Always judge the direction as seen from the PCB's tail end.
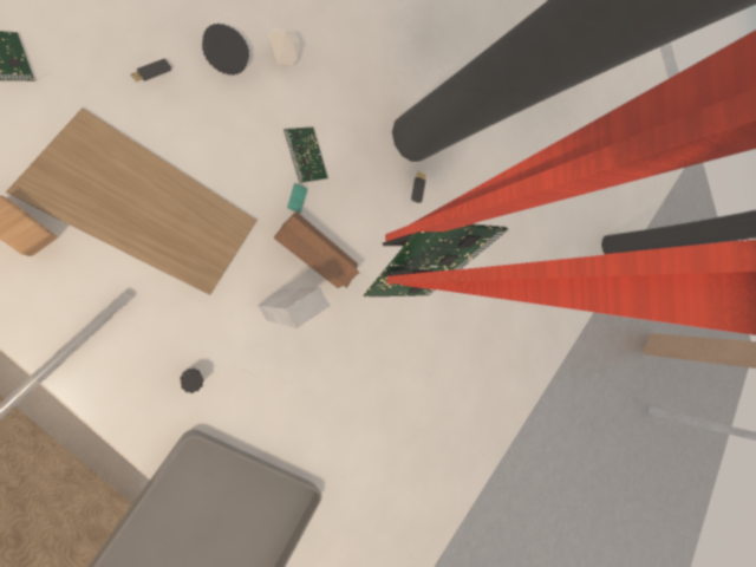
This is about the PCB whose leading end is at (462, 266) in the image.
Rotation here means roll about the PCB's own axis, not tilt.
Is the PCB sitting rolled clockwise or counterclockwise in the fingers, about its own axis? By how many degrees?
Counterclockwise, 25°

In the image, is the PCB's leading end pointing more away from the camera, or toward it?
Away
